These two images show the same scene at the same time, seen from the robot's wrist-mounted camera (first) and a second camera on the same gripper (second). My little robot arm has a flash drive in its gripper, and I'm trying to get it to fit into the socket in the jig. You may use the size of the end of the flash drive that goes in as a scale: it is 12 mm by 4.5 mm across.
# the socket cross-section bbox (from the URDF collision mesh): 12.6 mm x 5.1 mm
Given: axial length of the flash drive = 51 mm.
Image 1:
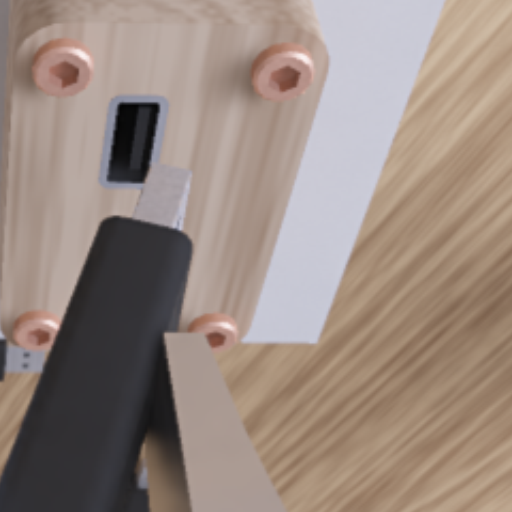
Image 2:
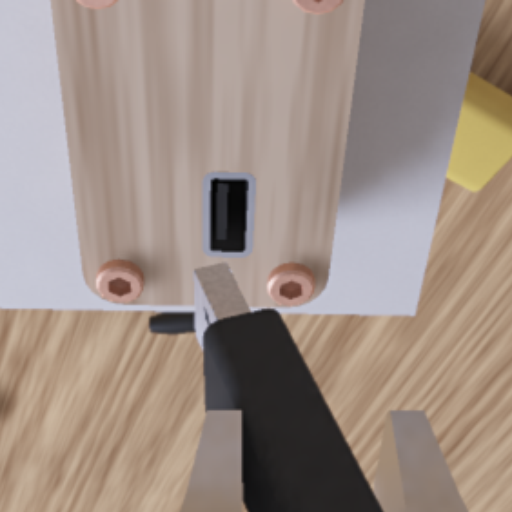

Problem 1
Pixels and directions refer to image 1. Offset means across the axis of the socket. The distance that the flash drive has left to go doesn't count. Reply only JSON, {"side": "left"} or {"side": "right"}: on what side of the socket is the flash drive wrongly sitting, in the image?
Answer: {"side": "right"}
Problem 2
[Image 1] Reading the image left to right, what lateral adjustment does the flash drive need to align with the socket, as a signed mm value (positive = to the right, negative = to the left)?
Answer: -3 mm
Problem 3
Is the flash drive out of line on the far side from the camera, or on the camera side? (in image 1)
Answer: On the camera side, 2 mm.
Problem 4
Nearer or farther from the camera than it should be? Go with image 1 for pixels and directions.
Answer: nearer
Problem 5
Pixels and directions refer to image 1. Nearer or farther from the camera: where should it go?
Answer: farther
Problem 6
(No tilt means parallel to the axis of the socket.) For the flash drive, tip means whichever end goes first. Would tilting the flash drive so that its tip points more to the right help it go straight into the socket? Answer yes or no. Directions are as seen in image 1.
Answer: no
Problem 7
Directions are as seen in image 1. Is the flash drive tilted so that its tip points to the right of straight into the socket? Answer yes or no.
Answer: yes
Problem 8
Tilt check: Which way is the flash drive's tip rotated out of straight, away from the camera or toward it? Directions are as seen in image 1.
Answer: The tip is rotated 4° away from the camera.
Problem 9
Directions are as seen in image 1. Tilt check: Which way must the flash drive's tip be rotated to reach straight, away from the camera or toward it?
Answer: The tip must be rotated 4° toward the camera.
